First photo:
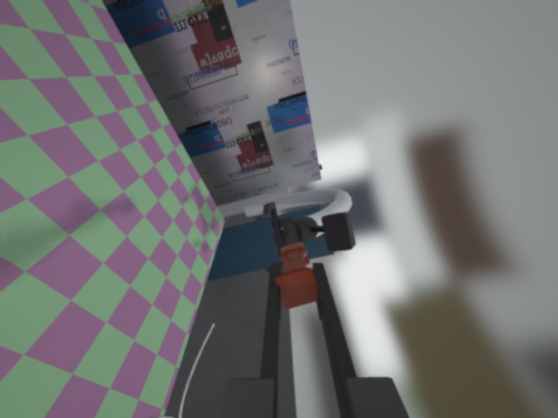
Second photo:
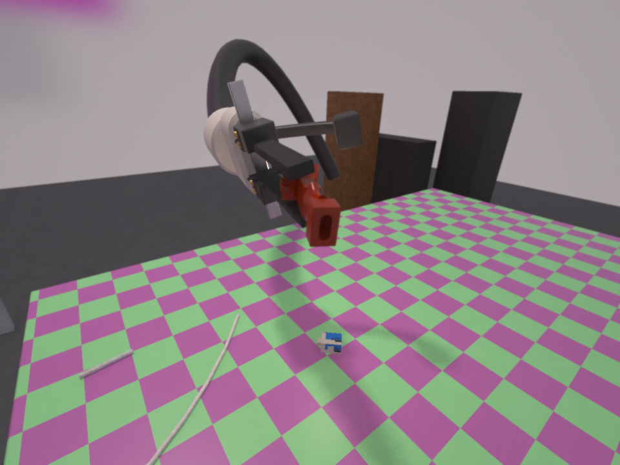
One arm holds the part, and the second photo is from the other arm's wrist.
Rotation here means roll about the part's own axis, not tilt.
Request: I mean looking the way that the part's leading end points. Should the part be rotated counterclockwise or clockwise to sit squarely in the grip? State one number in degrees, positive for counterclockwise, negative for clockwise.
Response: -16.7
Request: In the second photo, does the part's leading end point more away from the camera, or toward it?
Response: toward
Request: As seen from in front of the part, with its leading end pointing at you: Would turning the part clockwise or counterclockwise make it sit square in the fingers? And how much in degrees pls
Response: 16.7° counterclockwise
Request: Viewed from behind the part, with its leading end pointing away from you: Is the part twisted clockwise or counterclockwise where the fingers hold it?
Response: counterclockwise
